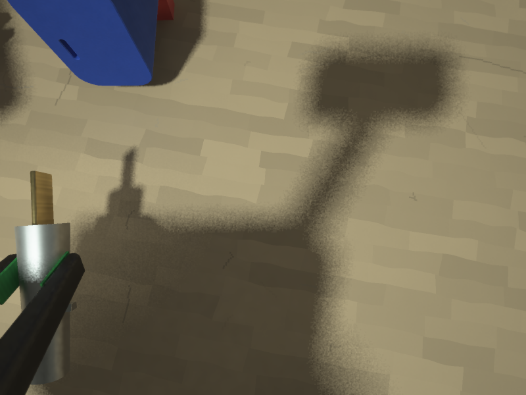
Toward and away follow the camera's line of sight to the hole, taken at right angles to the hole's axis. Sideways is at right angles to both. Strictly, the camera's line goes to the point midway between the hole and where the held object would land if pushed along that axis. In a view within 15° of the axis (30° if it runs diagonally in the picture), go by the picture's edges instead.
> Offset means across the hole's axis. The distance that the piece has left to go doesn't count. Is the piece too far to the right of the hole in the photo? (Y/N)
N

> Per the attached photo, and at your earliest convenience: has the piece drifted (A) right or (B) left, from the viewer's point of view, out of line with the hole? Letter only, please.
B

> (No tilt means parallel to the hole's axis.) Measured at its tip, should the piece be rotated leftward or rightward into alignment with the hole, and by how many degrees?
Rightward, 9°

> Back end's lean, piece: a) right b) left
a

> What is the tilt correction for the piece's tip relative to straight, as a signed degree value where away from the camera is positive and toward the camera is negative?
+8°

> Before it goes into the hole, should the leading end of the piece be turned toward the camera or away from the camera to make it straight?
away

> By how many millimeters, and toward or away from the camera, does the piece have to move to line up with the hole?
3.6 mm away from the camera.

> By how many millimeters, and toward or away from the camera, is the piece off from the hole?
3.6 mm toward the camera.
